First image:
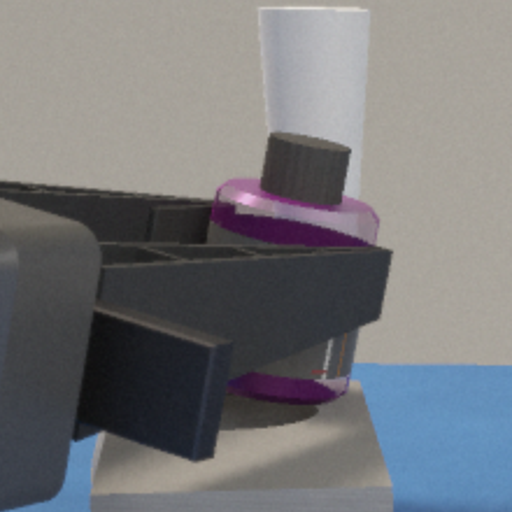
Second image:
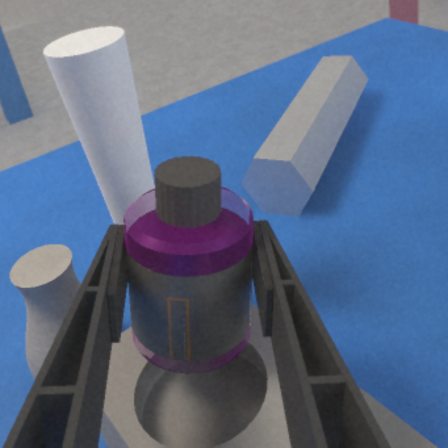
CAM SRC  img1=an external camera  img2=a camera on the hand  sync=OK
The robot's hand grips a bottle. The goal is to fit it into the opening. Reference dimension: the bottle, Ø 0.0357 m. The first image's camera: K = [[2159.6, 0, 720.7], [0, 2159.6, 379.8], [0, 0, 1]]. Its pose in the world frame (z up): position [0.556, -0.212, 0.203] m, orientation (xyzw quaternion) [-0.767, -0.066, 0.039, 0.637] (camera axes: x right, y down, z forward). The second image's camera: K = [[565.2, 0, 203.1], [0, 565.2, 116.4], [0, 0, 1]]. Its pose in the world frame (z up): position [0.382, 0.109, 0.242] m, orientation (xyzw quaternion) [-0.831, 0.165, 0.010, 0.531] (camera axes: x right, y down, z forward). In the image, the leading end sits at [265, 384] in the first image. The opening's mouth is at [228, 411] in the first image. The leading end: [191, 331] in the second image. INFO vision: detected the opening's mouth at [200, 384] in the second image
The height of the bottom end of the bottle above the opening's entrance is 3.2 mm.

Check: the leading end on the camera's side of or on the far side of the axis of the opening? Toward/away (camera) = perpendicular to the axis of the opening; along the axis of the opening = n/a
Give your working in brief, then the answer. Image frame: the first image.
The first image: leading end at [265, 384], opening at [228, 411]
The second image: leading end at [191, 331], opening at [200, 384]
Let g be the gap along the axis, d the offset away from the first image's camera, and s the offset to the right in the first image
s ≈ 8.0 mm
In the first image it looks 6.0 mm out along the axis: 0.98 g + 0.2 d = 6.0
In the second image it looks 14.6 mm out along the axis: 0.64 g + 0.71 d + 0.29 s = 14.6
Solving: g = 3.2 mm, d = 14.4 mm
Final answer: far side

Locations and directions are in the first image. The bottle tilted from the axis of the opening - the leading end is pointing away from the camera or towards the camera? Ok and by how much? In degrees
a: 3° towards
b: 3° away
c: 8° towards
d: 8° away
b

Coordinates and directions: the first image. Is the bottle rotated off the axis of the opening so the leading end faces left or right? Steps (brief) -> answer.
Leading end at [265, 384]
50 mm back along its center line: [306, 163]
If it were straight, that would be at [262, 157]
The difference has a component of 43.7 px right
At about 4.71 px/mm, that's 43.7 / 4.71 = 9.3 mm
Its back end leans asin(9.3 / 50) = 11° that way, so its leading end points left
Final answer: left
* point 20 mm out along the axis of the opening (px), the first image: [226, 319]
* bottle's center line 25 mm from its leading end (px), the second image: [189, 263]
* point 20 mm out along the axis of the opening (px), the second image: [185, 333]
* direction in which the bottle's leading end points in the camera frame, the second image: [0.01, 0.92, 0.38]
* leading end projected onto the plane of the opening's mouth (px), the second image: [193, 338]
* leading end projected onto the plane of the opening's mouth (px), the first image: [266, 398]

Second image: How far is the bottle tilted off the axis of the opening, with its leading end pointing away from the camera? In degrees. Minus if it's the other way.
-1
